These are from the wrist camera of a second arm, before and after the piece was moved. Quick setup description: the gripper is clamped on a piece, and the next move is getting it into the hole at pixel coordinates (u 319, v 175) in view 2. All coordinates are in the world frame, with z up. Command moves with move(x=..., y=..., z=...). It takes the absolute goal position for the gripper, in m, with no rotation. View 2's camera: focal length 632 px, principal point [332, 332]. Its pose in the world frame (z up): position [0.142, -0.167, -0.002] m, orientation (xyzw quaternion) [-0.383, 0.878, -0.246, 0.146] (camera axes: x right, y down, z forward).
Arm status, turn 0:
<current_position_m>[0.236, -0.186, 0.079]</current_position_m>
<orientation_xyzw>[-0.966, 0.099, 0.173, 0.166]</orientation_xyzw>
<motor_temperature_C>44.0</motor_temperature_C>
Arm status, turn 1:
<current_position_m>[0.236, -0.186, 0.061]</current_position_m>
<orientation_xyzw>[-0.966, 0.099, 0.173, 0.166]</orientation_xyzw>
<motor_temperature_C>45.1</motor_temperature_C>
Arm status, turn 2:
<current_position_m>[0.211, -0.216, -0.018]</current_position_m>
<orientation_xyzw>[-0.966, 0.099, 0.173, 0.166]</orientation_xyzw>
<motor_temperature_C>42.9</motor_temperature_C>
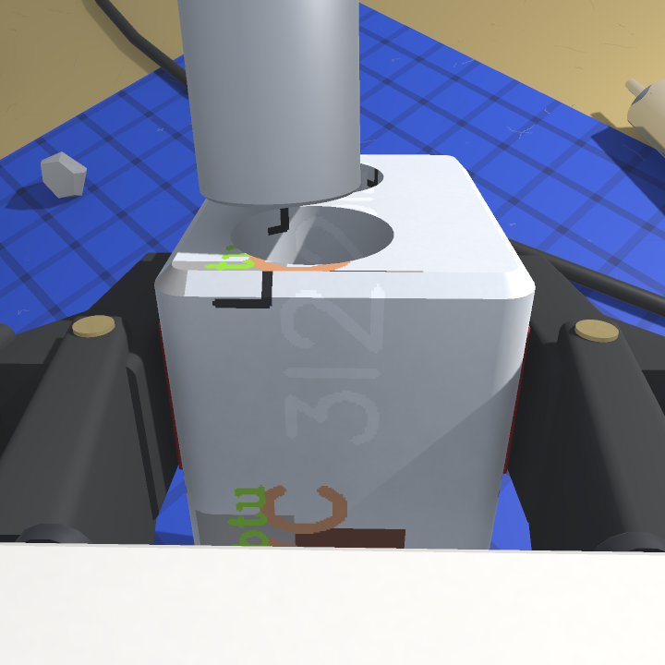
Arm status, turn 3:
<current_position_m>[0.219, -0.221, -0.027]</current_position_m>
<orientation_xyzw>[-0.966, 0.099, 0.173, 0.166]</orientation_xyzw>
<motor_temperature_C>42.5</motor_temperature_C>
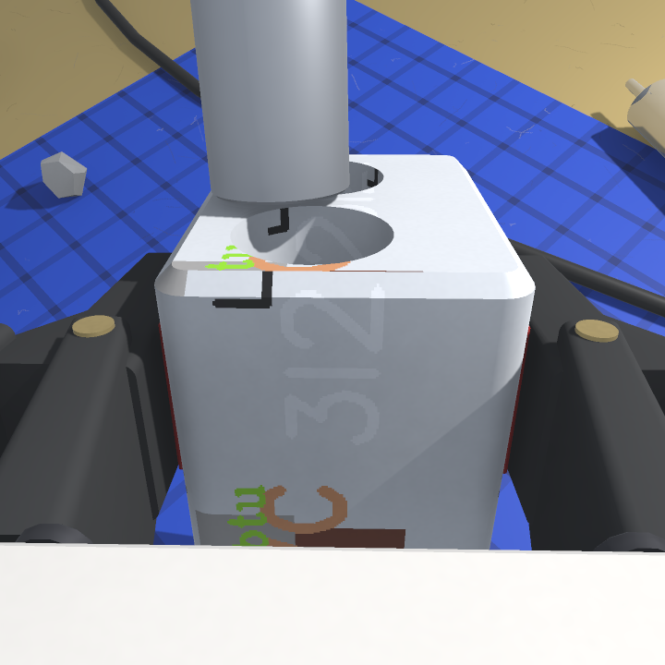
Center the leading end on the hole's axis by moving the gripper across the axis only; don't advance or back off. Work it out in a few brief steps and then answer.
Now at [0.219, -0.221, -0.027]
Move by [0.004, -0.010, -0.005]
x: 0.219 + 0.004 = 0.223
y: -0.221 - 0.010 = -0.231
z: -0.027 - 0.005 = -0.032
So: move(x=0.223, y=-0.231, z=-0.032)
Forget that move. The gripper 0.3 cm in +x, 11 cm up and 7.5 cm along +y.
move(x=0.222, y=-0.146, z=0.083)
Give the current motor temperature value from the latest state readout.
42.5 C
